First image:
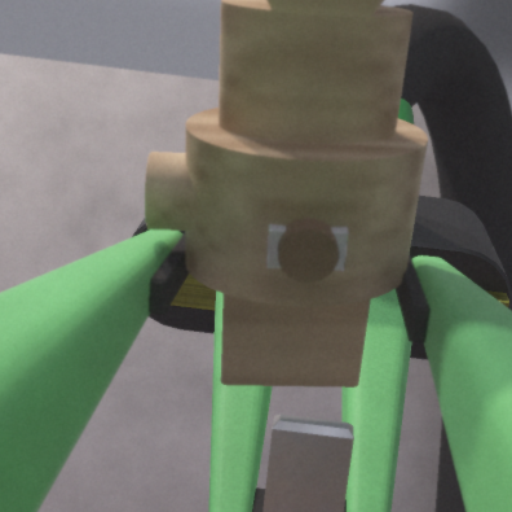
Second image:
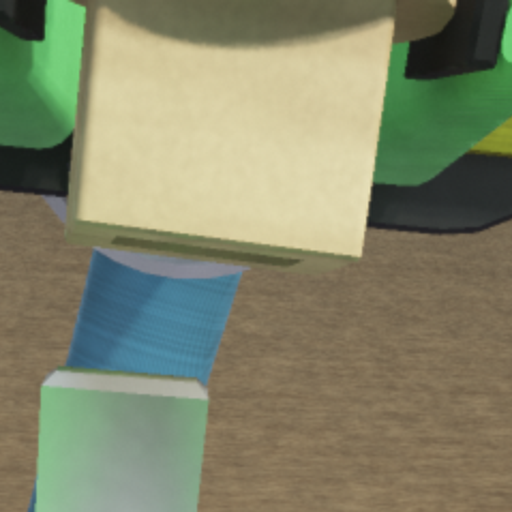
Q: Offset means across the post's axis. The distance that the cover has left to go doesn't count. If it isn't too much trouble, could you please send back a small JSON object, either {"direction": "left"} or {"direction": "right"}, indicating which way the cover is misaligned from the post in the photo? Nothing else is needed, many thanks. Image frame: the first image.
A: {"direction": "left"}

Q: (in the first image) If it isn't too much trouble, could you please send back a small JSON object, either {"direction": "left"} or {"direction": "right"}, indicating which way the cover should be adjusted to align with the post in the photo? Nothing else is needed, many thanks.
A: {"direction": "right"}

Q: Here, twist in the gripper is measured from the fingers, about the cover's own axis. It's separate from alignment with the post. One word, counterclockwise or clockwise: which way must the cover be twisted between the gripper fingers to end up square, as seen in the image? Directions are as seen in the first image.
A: clockwise

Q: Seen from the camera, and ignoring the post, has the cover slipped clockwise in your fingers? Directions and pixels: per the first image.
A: No

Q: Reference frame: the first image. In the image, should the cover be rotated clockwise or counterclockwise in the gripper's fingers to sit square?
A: clockwise

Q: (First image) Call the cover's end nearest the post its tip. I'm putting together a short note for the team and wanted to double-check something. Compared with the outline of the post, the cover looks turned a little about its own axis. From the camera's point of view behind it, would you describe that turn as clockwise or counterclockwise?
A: Counterclockwise

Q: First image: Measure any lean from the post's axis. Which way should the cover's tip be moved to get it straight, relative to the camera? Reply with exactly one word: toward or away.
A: toward

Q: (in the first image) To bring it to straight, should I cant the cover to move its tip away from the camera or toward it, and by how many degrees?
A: Tip toward the camera, 13°
